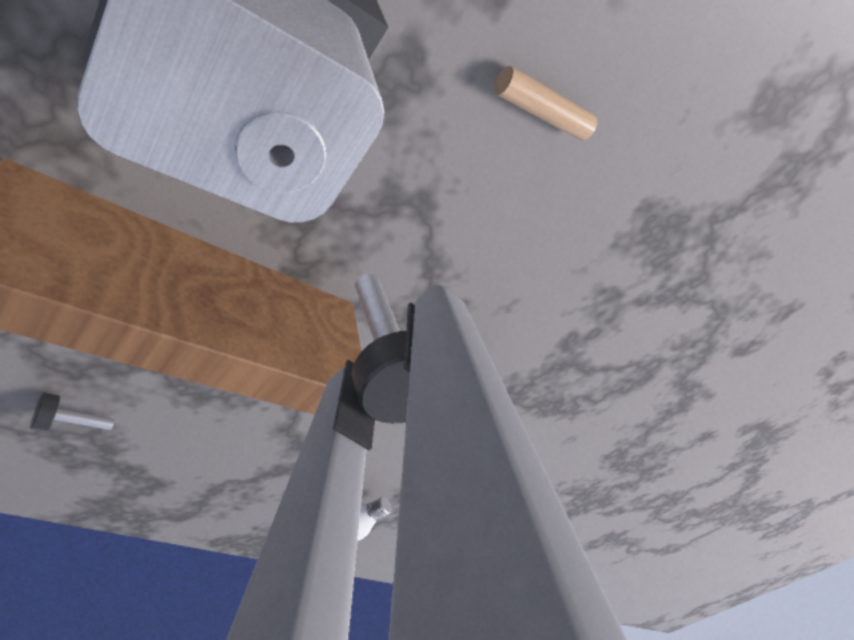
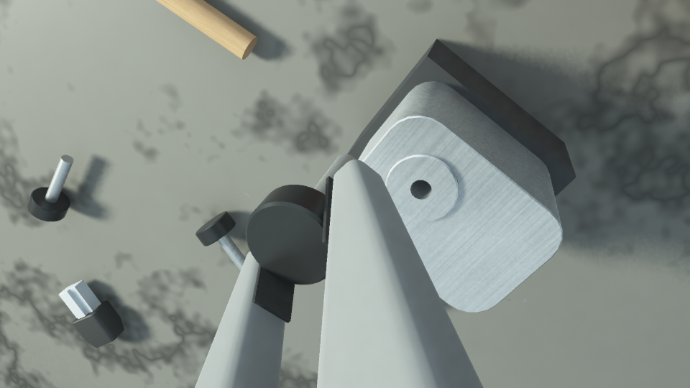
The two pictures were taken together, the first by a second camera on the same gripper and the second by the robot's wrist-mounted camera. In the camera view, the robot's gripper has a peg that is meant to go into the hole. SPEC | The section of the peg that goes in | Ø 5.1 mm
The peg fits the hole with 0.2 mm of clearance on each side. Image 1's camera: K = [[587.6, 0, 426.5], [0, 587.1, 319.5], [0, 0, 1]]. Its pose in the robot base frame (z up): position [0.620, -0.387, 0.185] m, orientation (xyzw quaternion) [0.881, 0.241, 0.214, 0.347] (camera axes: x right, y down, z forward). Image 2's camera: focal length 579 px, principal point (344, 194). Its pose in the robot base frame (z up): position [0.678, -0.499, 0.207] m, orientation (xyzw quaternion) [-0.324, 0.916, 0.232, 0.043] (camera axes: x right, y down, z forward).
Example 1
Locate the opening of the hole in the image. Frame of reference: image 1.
(281, 156)

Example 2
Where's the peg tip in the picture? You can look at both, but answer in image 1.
(367, 284)

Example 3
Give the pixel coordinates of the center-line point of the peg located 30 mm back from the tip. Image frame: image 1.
(407, 389)

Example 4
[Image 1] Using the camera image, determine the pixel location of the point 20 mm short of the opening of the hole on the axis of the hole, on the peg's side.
(286, 212)

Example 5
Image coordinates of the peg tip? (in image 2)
(347, 165)

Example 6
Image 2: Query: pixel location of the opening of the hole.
(421, 189)

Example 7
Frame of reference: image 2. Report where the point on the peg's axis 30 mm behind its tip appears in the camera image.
(290, 244)

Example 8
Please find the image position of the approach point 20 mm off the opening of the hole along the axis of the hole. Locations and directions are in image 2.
(411, 224)

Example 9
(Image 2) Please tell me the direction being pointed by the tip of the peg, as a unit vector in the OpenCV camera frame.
[0.31, -0.47, 0.82]

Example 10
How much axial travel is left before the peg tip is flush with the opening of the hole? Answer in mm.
26.2 mm

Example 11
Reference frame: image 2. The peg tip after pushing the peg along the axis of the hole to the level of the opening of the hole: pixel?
(370, 127)

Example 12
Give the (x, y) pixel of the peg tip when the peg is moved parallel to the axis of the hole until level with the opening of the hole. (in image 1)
(351, 208)

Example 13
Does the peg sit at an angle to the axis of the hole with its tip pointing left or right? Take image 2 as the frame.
right

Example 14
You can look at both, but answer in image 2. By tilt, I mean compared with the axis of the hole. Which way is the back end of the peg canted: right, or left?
It's canted left.

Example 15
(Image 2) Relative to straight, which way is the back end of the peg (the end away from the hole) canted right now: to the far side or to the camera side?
Far side

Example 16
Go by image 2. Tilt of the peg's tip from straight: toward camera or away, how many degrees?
Toward, 6.9°

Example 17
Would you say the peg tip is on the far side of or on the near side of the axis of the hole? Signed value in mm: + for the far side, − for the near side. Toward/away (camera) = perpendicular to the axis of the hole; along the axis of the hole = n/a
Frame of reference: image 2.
-10.0

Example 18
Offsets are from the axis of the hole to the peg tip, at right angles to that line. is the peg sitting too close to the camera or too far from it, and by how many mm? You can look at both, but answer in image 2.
too close to the camera, 10.0 mm

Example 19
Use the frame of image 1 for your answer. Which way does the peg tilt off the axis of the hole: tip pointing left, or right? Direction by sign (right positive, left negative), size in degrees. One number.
-5.0
